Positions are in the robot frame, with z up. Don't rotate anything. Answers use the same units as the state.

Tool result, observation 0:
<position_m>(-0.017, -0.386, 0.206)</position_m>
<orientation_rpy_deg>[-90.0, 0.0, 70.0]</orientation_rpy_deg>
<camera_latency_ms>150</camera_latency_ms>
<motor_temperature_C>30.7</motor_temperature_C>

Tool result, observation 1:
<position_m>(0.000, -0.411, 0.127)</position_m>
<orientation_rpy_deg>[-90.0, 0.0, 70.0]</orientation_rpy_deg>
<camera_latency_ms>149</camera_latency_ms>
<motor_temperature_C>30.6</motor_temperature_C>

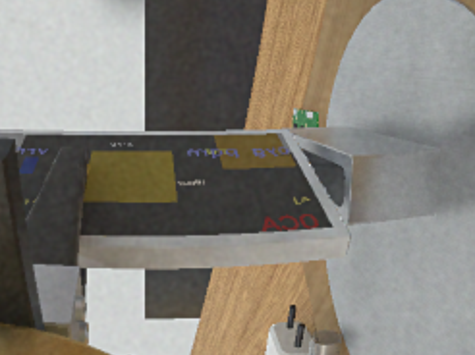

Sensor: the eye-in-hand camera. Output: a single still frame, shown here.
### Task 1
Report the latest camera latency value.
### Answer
149 ms
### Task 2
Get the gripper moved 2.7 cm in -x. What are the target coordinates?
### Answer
(-0.027, -0.411, 0.127)
